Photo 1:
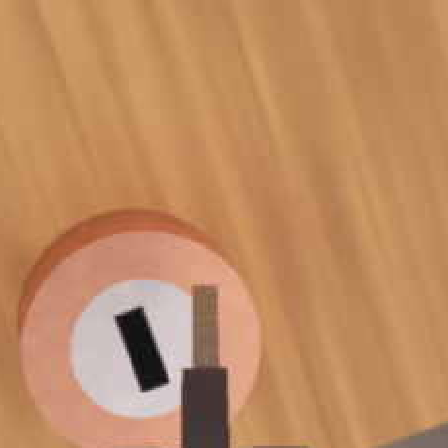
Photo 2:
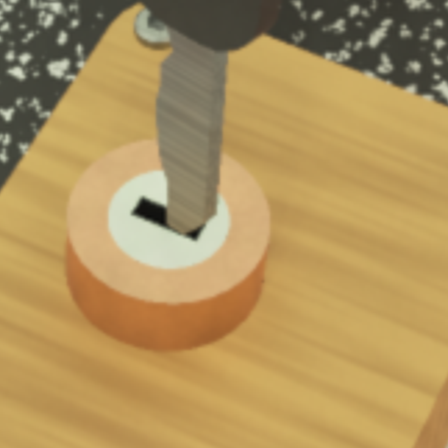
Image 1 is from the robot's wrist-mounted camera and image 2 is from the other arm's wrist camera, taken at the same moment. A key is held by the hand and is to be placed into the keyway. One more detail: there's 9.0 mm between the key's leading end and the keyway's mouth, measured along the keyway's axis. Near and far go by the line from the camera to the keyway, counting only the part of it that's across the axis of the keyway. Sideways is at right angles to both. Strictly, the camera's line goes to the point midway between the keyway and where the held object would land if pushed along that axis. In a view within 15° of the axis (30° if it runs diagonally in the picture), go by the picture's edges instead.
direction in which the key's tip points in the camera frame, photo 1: [0.01, -0.49, 0.87]
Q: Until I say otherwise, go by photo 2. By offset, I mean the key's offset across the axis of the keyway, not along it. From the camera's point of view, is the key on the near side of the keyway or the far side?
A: The near side.
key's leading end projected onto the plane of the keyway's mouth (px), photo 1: (191, 285)
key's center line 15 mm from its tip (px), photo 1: (206, 386)
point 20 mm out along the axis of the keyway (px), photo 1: (168, 417)
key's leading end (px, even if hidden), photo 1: (205, 310)
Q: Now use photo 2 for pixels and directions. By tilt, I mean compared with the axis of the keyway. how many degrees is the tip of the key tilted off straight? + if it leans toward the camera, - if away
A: +11°
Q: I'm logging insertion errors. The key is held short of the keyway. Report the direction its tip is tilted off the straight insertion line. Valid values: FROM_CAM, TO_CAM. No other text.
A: TO_CAM
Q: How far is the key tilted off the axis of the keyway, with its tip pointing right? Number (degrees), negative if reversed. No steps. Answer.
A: 1
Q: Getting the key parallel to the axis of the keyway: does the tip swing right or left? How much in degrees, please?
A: 1 degree left
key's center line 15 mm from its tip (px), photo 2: (188, 112)
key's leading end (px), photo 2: (182, 224)
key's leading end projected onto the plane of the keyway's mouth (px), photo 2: (178, 275)
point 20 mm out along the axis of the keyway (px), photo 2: (178, 100)
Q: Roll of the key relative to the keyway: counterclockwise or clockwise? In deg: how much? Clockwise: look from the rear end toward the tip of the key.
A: 17 degrees clockwise
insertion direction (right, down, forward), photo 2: [-0.05, 0.59, 0.81]
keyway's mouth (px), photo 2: (168, 218)
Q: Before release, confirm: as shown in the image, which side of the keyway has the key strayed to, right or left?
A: Right
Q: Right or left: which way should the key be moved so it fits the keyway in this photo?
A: left
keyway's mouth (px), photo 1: (142, 349)
